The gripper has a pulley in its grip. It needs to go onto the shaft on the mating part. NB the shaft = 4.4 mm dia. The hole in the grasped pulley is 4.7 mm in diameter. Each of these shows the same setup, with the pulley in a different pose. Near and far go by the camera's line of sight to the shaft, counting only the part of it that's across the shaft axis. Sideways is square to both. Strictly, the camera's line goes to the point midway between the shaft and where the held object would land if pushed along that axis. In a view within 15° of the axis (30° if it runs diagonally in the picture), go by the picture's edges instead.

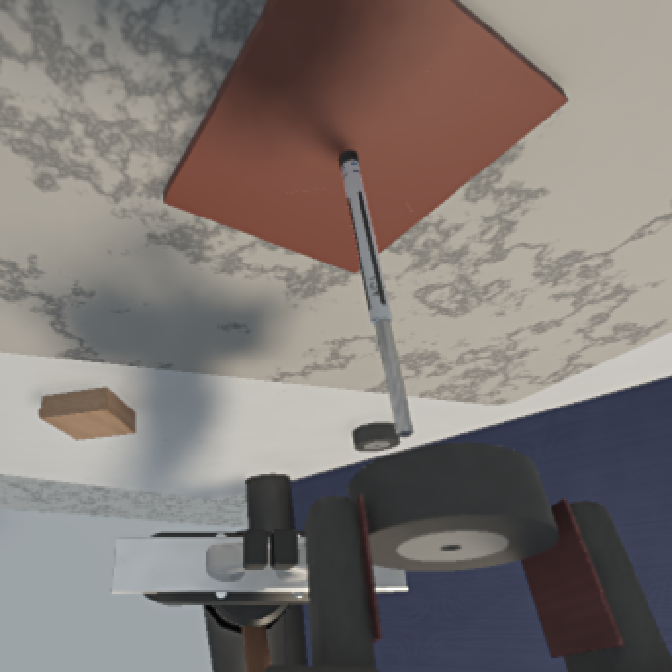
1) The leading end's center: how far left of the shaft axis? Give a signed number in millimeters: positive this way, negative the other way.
-4.6
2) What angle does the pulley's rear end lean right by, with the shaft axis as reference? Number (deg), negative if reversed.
0.0
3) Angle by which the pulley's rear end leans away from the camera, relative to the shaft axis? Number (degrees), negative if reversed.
-11.3
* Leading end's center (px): (435, 481)
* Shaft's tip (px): (405, 435)
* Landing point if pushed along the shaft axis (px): (424, 433)
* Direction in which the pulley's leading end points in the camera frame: [0.03, -0.82, 0.57]
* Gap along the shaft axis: 12.3 mm

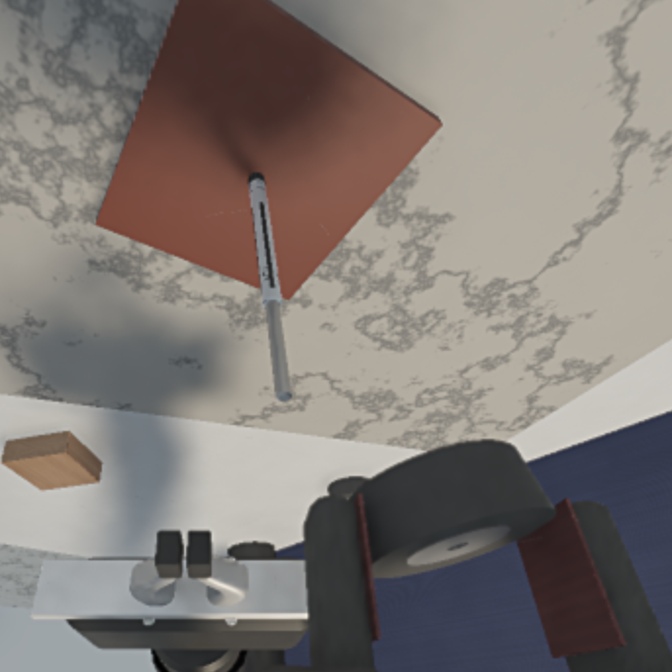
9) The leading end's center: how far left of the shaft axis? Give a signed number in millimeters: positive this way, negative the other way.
-30.0
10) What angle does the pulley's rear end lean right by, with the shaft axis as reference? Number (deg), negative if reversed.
+9.4
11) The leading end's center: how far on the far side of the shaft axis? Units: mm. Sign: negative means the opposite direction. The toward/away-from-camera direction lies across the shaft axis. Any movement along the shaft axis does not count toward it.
+14.7
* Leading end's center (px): (426, 482)
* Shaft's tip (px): (284, 398)
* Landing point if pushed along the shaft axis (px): (403, 404)
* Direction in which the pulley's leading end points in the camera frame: [-0.21, -0.80, 0.57]
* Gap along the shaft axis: 22.7 mm

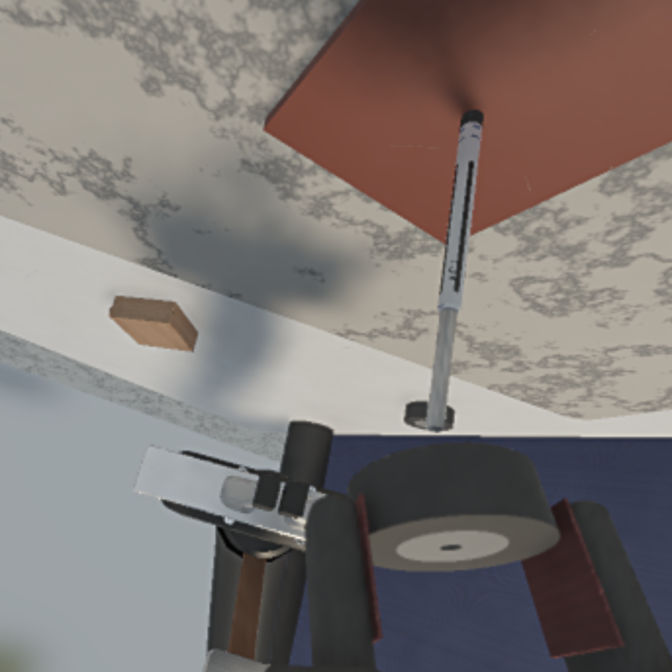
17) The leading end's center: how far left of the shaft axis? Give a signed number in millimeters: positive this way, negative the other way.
-1.7
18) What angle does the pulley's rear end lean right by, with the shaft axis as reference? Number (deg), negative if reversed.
+17.1
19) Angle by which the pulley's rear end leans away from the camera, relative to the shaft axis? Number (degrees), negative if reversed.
-14.2
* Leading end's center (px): (435, 481)
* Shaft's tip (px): (434, 430)
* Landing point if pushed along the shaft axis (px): (441, 432)
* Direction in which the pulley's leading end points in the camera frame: [0.03, -0.82, 0.57]
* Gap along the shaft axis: 12.5 mm

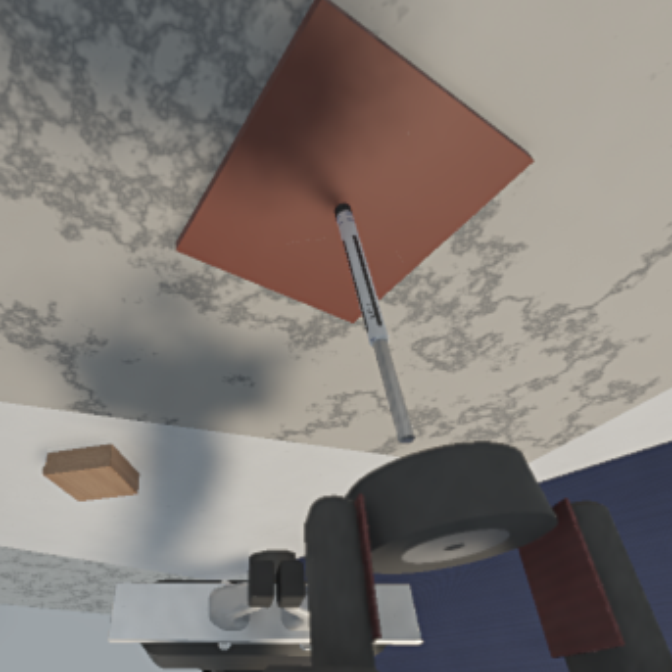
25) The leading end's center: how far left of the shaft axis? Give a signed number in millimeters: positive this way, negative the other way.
-2.4
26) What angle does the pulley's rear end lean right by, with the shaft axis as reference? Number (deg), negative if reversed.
+4.4
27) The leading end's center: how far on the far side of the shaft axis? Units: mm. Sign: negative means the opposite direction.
-1.7
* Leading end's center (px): (429, 482)
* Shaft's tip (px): (407, 441)
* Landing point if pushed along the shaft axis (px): (416, 436)
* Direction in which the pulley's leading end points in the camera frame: [-0.12, -0.81, 0.57]
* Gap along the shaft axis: 12.6 mm

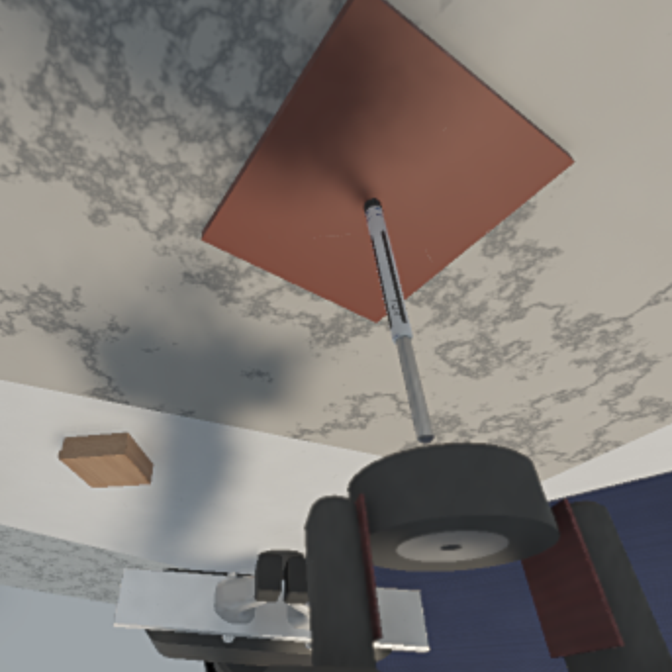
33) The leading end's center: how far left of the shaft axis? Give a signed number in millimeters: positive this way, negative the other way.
0.0
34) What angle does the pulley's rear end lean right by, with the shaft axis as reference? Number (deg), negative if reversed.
0.0
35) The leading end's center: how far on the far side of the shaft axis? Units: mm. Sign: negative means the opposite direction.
0.0
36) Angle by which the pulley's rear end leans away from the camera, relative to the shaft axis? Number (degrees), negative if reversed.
0.0
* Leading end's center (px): (435, 481)
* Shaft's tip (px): (426, 440)
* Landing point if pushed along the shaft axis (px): (426, 440)
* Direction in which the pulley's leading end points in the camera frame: [0.03, -0.82, 0.57]
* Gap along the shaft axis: 11.3 mm

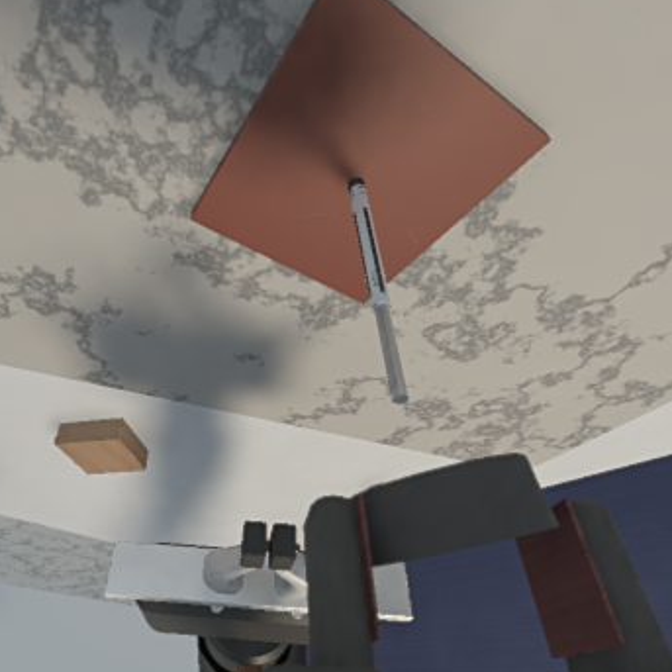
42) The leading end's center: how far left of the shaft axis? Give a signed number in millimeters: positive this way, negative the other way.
-2.8
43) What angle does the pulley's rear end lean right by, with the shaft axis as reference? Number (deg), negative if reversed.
+7.7
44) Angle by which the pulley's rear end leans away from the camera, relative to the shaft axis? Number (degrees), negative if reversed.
+16.6
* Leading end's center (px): (429, 480)
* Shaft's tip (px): (400, 401)
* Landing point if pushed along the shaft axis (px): (412, 401)
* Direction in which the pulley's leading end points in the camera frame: [-0.21, -0.90, 0.37]
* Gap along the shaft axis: 22.6 mm

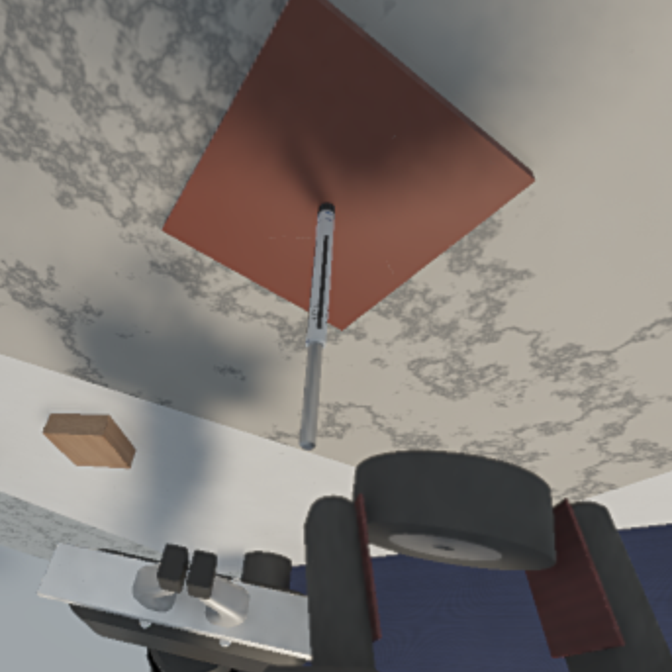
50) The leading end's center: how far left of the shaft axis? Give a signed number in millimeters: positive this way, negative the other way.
-32.9
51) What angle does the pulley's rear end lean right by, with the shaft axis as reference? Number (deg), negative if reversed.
-5.8
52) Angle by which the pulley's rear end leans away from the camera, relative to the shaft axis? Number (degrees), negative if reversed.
+8.7
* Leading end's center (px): (445, 480)
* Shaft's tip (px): (307, 447)
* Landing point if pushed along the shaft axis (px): (444, 465)
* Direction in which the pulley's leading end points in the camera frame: [0.22, -0.89, 0.41]
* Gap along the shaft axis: 4.1 mm
